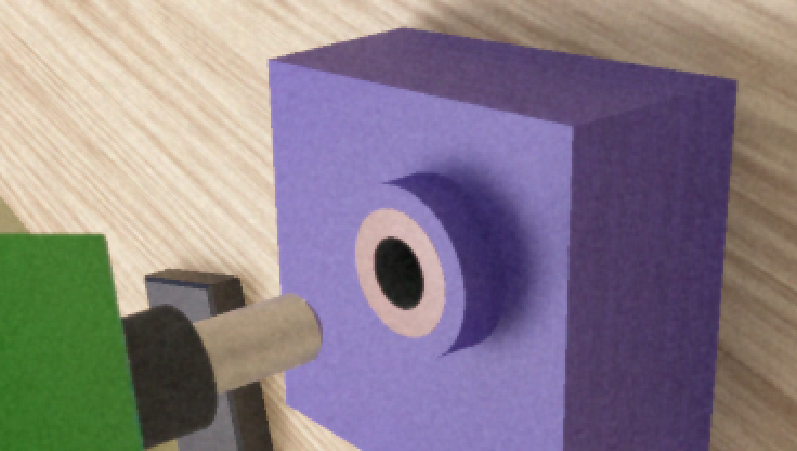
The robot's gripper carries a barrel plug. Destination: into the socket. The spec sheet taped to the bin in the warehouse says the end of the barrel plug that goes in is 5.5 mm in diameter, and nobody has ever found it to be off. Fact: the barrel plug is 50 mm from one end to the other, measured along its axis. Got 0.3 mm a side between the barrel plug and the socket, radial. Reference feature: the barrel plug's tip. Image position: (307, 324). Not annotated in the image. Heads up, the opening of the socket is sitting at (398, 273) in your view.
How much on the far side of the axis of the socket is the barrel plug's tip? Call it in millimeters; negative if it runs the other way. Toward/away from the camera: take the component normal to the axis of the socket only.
-2.4
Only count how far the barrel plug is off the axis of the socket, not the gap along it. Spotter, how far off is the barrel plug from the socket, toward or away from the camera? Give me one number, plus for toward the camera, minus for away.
+2.4 mm
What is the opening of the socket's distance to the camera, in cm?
10.8 cm
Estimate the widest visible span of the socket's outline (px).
76 px
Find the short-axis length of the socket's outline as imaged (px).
47 px
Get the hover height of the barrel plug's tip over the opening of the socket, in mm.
11.1 mm
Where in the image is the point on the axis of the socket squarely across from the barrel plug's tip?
(284, 309)
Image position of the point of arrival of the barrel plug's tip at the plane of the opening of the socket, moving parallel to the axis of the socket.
(424, 287)
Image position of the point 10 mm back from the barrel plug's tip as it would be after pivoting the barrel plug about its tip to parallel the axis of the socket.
(194, 361)
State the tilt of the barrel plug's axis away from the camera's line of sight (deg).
59 deg
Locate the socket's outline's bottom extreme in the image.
(411, 309)
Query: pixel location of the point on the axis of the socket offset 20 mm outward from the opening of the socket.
(185, 340)
